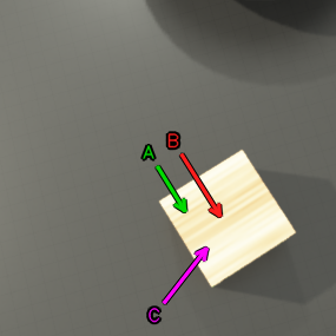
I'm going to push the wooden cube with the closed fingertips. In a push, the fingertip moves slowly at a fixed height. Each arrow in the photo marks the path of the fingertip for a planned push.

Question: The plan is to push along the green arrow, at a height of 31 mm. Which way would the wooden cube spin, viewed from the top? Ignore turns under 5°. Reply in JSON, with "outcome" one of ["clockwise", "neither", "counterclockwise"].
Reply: {"outcome": "counterclockwise"}

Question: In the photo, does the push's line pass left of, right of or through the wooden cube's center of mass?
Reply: Left of it

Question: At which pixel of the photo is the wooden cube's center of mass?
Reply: (226, 221)

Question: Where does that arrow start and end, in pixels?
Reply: From (157, 167) to (184, 210)
